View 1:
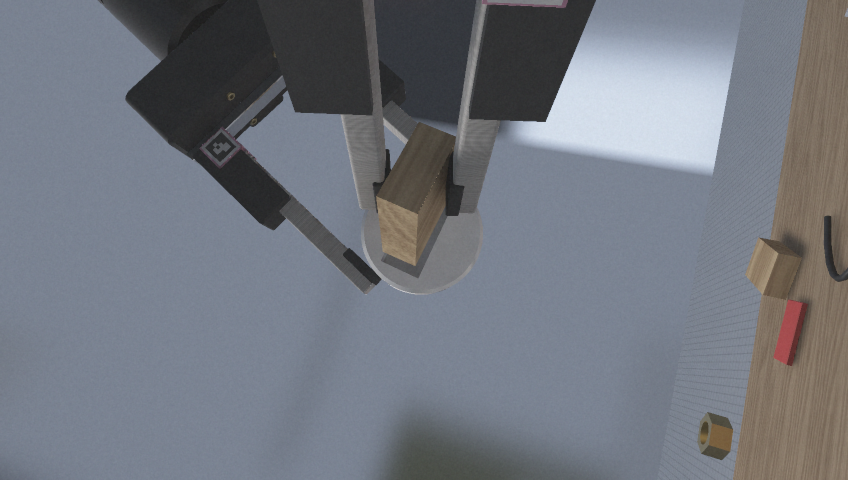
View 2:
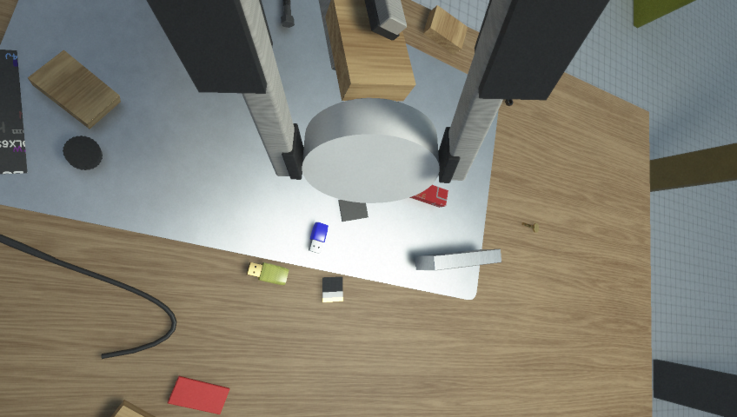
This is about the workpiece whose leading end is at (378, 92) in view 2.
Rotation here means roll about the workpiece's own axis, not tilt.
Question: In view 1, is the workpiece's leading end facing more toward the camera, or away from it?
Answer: away
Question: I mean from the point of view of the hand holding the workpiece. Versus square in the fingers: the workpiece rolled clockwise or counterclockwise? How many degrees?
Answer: clockwise, 23 degrees
